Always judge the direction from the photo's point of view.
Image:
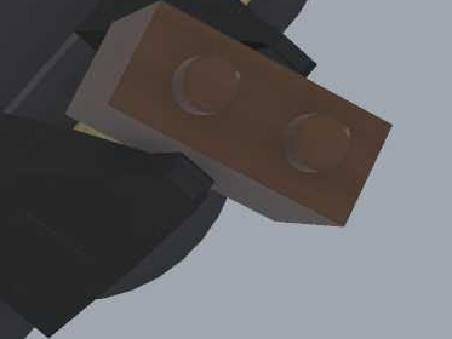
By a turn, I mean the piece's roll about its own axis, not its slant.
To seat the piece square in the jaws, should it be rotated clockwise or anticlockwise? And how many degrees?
Clockwise, 13.6°
